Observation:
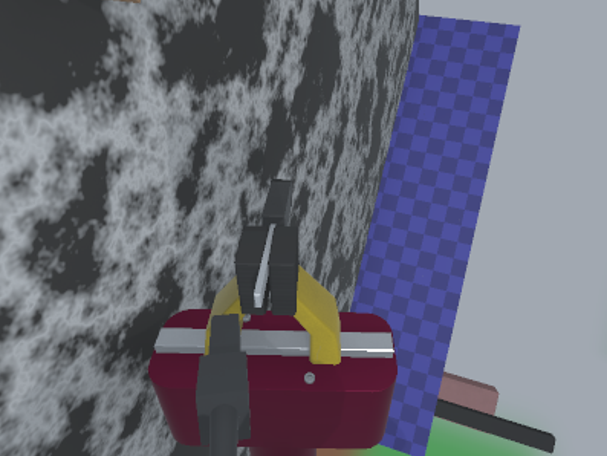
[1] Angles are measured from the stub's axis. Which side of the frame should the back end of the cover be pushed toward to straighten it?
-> Left
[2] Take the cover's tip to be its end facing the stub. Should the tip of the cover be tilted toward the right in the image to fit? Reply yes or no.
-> yes
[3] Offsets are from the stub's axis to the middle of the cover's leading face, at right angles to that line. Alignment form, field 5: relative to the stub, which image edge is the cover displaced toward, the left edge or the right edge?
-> Left edge
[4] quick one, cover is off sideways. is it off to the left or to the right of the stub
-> to the left
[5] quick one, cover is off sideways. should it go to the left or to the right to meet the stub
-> to the right
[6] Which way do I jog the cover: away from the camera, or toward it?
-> toward
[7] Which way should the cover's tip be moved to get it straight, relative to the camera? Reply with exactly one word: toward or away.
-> toward
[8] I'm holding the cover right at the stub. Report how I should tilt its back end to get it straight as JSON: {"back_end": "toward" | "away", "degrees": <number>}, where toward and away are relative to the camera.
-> {"back_end": "away", "degrees": 12}
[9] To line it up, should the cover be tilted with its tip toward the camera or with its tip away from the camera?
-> Tilt it 12° with its tip toward the camera.
